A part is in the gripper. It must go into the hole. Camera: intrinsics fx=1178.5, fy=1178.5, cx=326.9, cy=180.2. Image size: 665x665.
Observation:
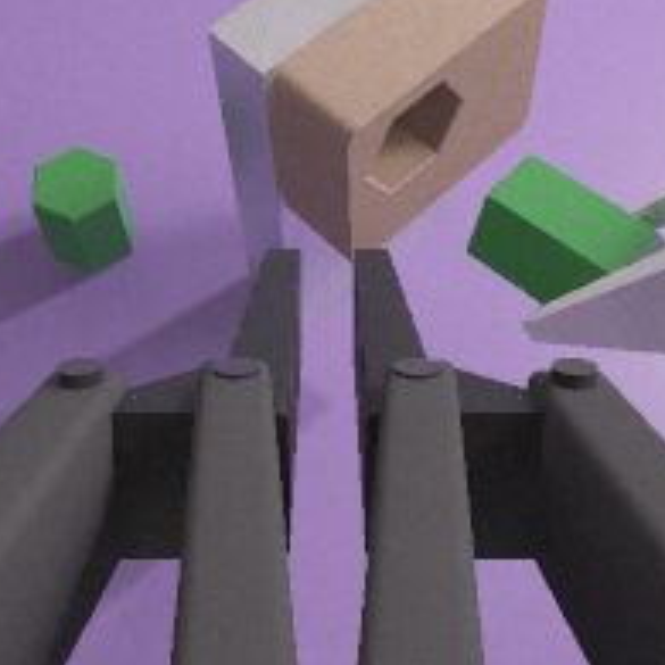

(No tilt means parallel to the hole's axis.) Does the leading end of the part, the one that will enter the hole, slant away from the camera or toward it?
away
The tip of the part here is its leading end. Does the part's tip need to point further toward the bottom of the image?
No
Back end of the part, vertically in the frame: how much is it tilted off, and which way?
5.0°, up
